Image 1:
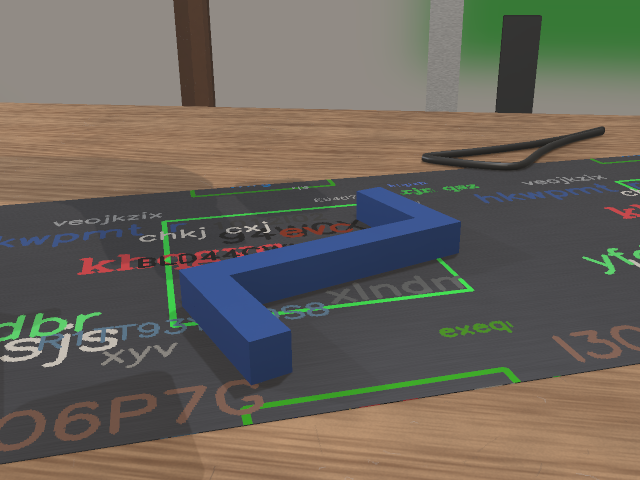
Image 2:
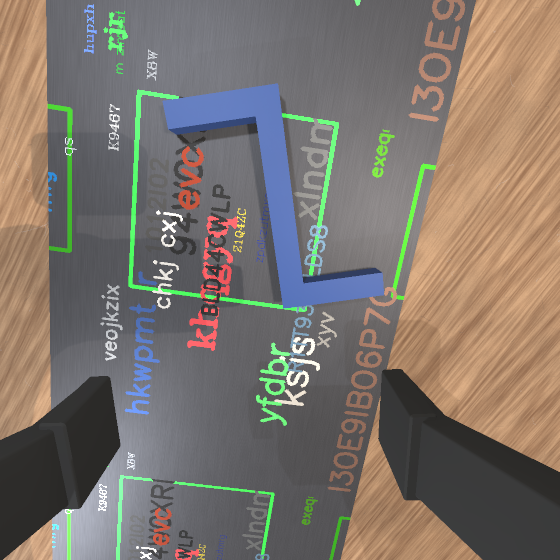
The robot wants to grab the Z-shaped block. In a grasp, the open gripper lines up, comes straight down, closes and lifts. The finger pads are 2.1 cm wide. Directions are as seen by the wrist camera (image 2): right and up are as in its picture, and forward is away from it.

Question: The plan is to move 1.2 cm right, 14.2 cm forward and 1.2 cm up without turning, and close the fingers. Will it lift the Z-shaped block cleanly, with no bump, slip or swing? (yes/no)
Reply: no

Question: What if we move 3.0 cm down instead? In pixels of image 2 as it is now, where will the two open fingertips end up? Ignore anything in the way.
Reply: (114, 513) and (377, 506)

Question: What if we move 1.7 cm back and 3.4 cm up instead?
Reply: (81, 301) and (400, 294)

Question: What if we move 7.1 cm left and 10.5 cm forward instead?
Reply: (86, 343) and (214, 340)

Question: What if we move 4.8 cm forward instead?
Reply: (170, 368) and (346, 364)

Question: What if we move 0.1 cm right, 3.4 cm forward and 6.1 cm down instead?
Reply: (161, 529) and (357, 523)
